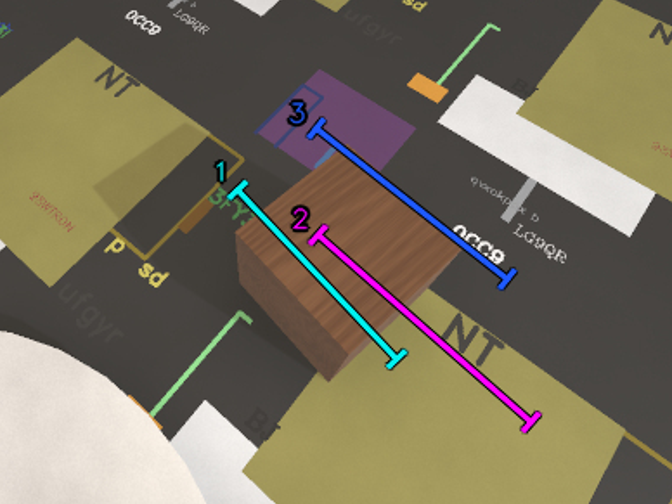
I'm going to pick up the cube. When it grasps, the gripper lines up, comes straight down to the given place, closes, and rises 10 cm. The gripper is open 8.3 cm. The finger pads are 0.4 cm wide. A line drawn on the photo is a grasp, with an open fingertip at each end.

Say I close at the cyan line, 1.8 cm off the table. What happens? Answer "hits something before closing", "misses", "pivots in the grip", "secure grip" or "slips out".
secure grip
